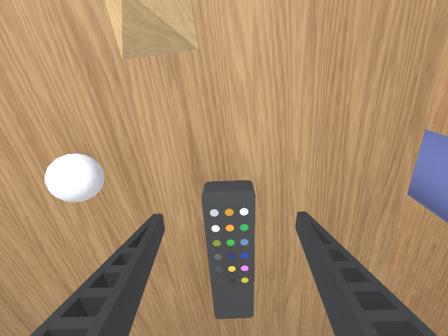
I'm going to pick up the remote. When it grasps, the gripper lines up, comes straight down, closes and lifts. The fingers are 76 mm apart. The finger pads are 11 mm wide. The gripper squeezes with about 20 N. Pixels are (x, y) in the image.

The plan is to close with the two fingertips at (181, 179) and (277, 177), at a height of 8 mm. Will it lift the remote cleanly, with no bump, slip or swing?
No
